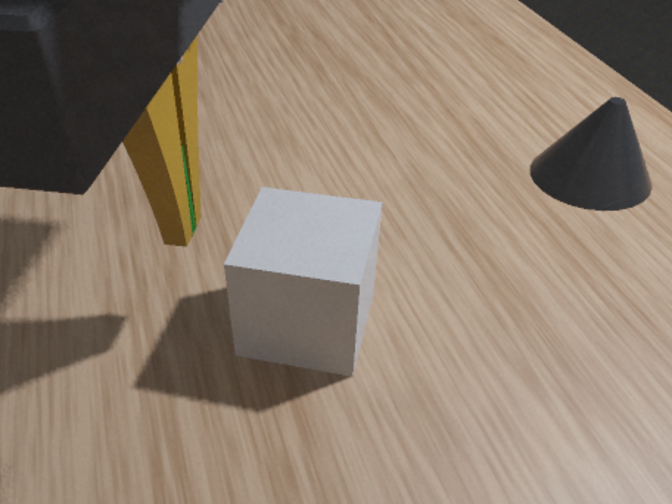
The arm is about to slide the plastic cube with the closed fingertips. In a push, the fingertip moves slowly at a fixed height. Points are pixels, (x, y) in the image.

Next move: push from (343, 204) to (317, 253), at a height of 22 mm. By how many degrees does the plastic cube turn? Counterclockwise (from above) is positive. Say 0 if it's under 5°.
0

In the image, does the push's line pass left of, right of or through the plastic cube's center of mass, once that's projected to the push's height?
Through it

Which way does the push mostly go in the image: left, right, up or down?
down
